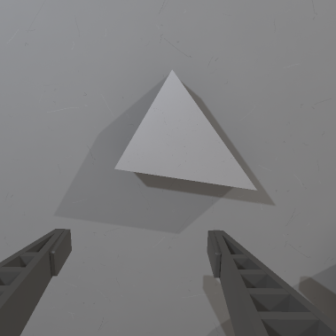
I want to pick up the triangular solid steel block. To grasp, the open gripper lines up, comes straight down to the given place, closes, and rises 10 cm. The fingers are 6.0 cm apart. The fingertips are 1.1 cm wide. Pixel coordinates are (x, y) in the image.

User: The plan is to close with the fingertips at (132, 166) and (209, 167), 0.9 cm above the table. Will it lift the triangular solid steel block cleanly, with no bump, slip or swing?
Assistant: No
